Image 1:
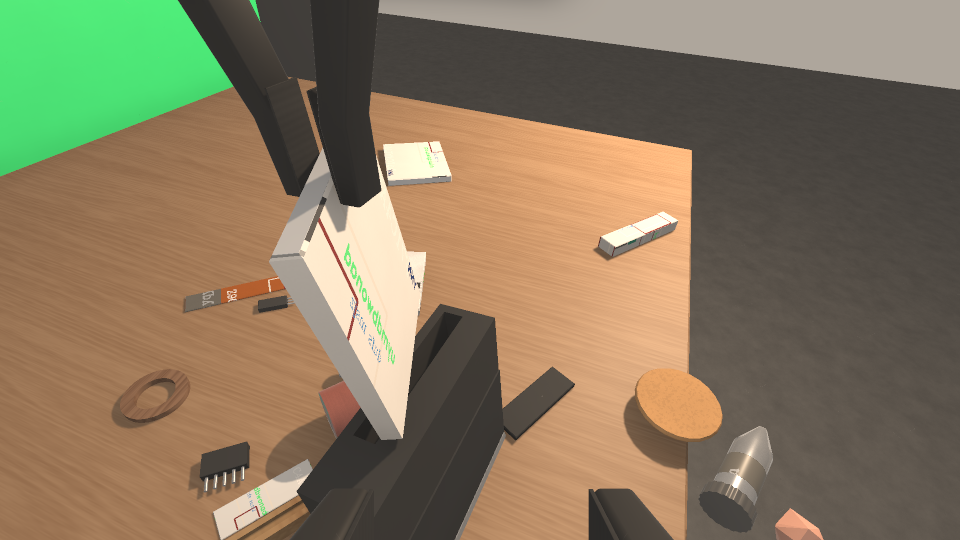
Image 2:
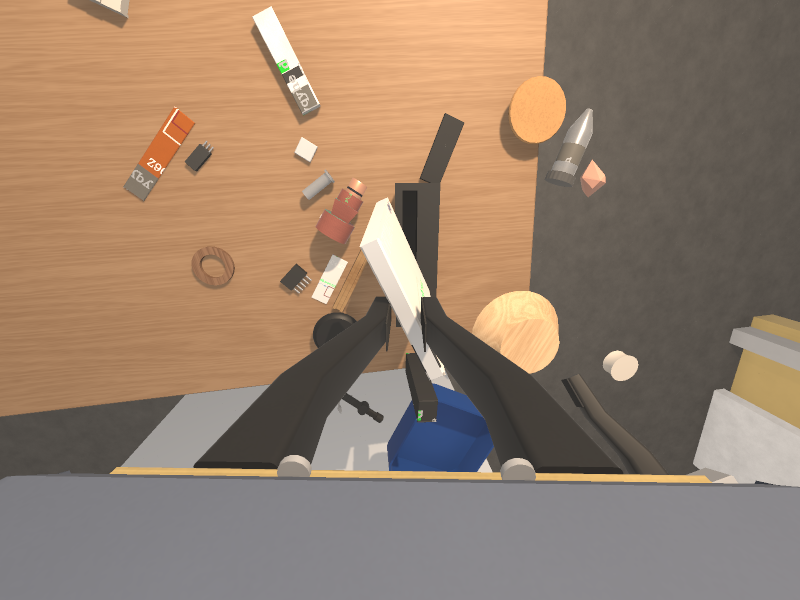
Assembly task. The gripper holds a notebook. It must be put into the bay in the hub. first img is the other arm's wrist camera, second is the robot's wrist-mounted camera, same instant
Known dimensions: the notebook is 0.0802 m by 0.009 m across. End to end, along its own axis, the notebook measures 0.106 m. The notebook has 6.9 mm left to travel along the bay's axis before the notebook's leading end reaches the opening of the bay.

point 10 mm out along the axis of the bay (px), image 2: (409, 247)
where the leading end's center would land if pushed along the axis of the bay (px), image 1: (406, 368)
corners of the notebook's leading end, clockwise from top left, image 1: (406, 296), (418, 295), (401, 439), (384, 439)

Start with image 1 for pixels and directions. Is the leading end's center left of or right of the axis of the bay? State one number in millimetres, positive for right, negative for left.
-3.8

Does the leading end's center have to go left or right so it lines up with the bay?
right
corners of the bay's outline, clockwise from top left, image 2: (402, 190), (417, 190), (416, 295), (402, 295)
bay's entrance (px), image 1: (414, 368)

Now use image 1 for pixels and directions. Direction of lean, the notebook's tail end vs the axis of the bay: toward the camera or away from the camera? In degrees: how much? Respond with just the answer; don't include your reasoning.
toward, 7°

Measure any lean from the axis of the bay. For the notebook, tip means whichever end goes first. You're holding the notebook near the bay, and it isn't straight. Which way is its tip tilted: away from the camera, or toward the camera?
away
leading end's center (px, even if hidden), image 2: (404, 249)
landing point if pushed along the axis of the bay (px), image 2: (404, 247)

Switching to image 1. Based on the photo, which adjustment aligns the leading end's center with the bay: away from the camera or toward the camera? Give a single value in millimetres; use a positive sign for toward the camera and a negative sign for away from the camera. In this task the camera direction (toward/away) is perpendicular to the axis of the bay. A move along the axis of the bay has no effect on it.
+1.6

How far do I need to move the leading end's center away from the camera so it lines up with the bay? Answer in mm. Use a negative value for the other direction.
-1.6
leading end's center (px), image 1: (403, 358)
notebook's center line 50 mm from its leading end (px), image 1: (374, 288)
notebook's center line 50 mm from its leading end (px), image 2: (405, 273)
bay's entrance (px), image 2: (409, 245)
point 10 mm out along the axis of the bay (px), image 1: (411, 354)

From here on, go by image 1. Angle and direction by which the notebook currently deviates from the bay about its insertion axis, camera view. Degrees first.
24° counterclockwise

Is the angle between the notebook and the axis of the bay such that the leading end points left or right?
right

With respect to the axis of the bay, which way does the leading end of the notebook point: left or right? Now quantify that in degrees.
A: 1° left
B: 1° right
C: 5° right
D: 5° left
C

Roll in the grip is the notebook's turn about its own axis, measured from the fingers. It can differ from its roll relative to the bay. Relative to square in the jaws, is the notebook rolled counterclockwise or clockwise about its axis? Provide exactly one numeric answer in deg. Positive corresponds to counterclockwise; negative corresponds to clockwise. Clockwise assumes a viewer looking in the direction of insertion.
+24

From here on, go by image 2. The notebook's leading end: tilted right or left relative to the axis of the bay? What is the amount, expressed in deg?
left, 1°

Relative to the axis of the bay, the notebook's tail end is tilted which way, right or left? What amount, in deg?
right, 1°
